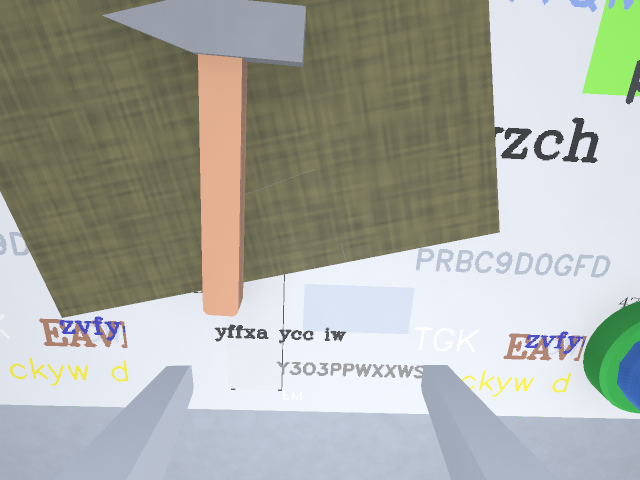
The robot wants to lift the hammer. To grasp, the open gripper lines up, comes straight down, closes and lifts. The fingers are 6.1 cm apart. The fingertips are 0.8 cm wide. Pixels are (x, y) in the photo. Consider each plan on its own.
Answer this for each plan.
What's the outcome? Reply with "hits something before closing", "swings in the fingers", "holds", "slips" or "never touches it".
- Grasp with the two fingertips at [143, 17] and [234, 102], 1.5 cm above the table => hits something before closing
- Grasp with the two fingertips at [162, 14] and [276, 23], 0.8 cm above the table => hits something before closing
